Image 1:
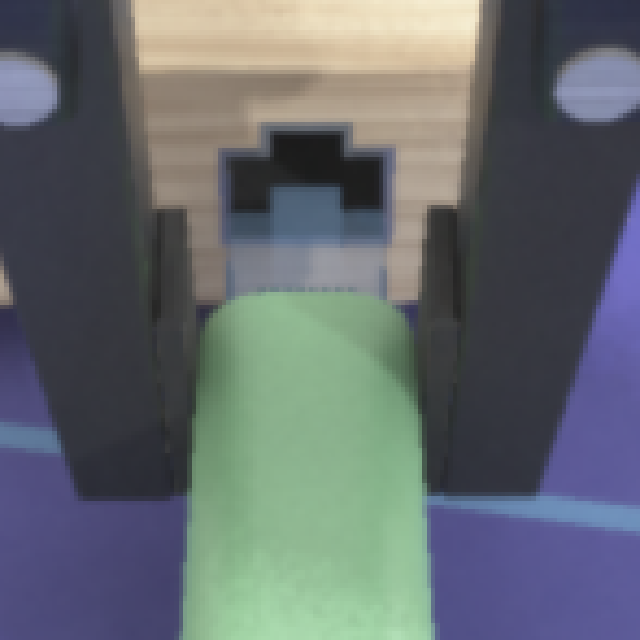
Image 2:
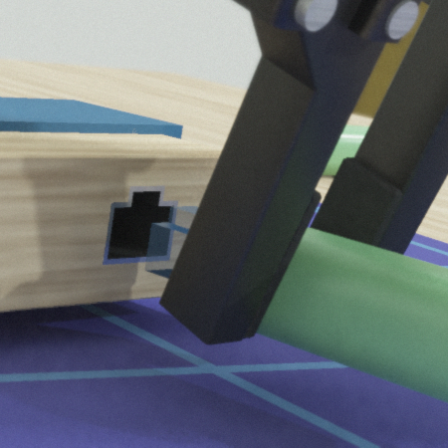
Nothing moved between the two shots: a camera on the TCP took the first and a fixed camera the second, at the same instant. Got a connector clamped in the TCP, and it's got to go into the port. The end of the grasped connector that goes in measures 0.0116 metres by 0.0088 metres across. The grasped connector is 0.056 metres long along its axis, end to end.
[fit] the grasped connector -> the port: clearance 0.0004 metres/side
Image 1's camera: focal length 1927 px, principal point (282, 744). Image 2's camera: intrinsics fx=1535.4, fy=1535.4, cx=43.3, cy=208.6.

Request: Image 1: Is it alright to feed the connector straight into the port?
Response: Yes. It's lined up and straight, so guide it straight in.
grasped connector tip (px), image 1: (306, 248)
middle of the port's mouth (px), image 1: (306, 197)
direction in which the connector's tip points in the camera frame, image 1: [0.01, -0.75, 0.67]
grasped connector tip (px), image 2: (175, 244)
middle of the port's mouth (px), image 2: (141, 232)
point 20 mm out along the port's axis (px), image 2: (250, 266)
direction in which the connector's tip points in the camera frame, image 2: [-0.67, -0.22, 0.70]
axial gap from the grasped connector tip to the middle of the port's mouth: 6.7 mm
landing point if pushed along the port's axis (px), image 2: (140, 233)
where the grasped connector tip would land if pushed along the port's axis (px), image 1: (306, 200)
